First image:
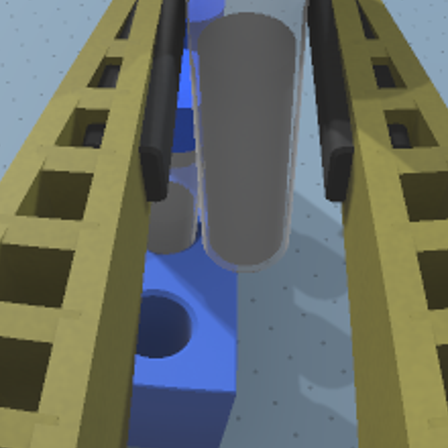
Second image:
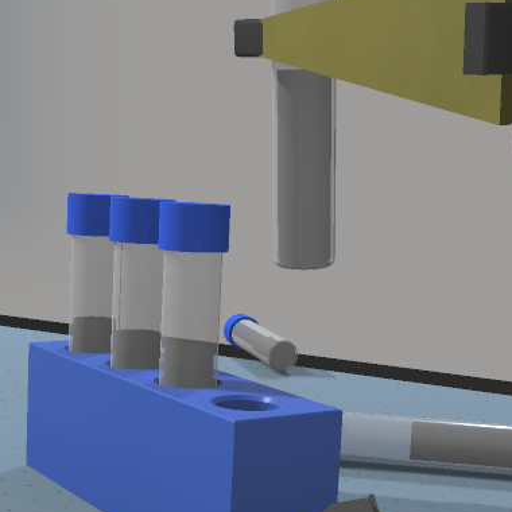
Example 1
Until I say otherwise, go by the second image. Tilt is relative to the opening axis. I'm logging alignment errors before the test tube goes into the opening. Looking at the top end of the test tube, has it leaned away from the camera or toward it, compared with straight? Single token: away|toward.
toward
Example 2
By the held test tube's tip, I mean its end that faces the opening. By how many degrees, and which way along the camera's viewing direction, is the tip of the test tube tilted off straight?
8° away from the camera
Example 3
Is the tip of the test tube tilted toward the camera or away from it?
away
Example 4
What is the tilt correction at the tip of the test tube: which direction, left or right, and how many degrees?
Left, 3°
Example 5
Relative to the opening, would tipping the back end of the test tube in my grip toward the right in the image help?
Yes
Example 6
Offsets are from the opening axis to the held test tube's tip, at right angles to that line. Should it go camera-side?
Yes.
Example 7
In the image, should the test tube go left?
Yes
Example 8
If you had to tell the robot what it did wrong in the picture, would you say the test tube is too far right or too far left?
I'd say it's too far right.
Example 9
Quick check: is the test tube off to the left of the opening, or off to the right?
It's off to the right.
